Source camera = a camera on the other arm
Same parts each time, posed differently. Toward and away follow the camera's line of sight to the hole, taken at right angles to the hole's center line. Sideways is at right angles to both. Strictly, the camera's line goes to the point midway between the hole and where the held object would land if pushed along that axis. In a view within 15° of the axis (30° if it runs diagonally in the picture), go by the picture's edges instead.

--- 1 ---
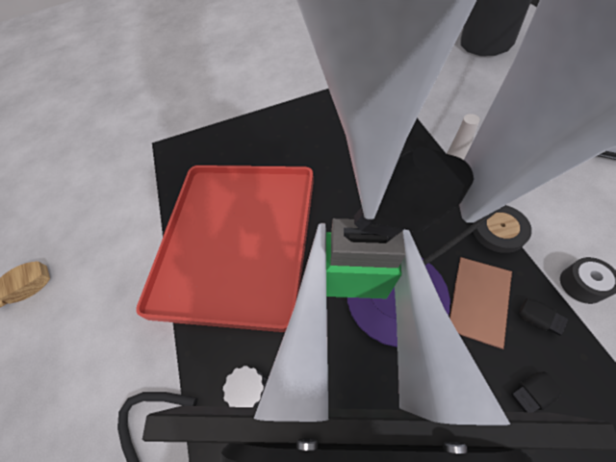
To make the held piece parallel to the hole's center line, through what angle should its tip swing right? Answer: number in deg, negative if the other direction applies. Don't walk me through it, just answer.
+17
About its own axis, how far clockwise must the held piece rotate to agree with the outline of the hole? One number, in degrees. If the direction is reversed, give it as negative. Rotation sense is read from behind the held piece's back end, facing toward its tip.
0

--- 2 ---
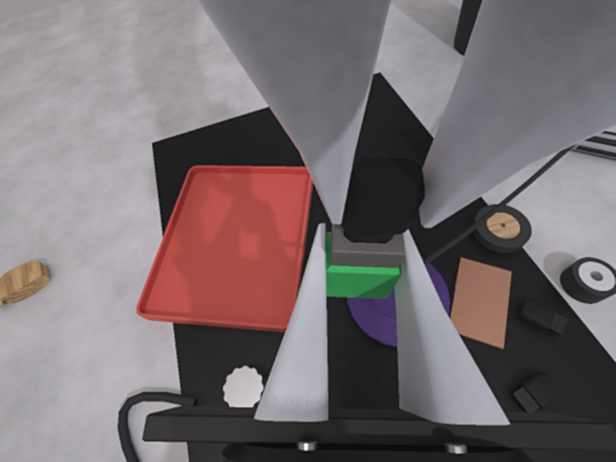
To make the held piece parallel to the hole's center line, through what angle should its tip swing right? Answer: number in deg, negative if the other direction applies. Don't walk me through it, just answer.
0
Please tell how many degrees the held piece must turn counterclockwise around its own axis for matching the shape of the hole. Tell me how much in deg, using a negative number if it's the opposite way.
0
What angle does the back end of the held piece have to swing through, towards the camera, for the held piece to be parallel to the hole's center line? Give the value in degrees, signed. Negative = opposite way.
0
